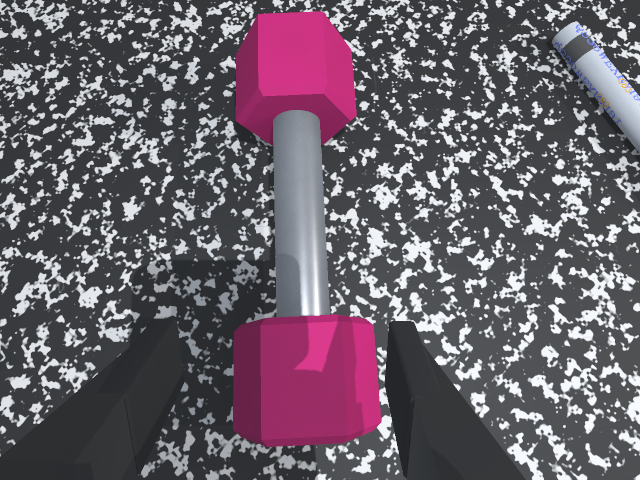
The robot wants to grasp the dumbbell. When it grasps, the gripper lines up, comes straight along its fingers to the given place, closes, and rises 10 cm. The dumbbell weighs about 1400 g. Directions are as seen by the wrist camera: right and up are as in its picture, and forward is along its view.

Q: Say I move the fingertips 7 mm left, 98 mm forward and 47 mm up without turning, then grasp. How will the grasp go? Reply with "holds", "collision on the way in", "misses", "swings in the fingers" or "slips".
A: holds

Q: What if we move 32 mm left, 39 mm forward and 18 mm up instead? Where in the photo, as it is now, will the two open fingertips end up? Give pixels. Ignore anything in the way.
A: [127, 271] and [279, 272]

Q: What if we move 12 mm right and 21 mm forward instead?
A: [241, 334] and [414, 336]

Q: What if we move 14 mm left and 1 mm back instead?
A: [126, 352] and [332, 355]

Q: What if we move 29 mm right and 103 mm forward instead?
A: [304, 298] and [411, 299]
